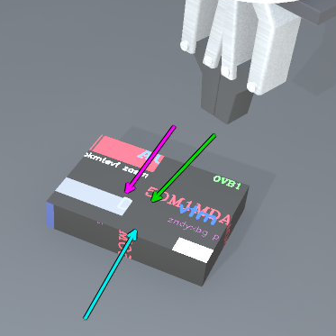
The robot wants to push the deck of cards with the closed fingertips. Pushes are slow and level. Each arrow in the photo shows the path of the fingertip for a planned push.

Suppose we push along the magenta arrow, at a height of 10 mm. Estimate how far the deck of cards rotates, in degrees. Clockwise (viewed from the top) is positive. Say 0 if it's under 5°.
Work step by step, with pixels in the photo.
The push goes from (173, 126) to (126, 191).
In the photo, it goes mostly down.
The center of mass is at (148, 205).
The push's line passes left of the center of mass.
Pushing down, left of the center of mass, turns it counterclockwise.
Answer: -17
